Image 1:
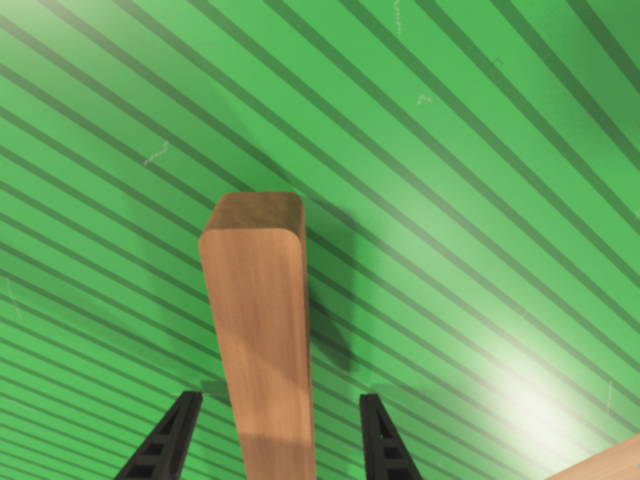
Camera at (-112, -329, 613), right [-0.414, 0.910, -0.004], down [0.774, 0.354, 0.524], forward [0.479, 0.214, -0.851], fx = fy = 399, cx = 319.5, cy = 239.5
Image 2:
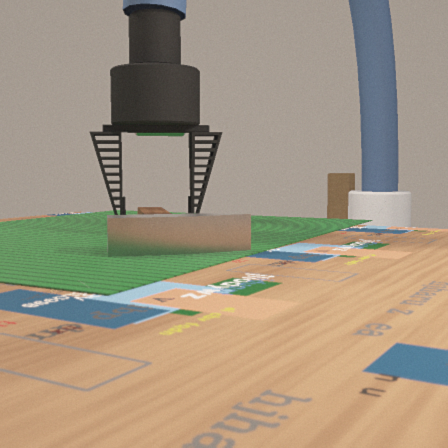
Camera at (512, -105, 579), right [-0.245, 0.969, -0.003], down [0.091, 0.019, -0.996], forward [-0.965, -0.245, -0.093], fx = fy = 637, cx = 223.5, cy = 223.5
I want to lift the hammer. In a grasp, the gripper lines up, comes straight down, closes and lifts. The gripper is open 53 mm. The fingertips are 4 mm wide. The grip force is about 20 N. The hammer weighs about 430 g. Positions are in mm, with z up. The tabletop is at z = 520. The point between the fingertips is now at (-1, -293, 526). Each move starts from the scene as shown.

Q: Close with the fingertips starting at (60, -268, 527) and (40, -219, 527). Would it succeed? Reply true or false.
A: false

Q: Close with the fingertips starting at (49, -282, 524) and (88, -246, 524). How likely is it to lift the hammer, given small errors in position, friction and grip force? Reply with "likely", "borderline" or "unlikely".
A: unlikely

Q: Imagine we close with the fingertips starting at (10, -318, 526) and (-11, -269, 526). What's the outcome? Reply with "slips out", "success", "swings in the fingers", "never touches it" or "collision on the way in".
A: swings in the fingers

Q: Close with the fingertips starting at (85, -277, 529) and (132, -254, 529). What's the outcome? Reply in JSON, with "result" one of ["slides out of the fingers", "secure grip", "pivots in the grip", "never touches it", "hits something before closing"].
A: {"result": "secure grip"}
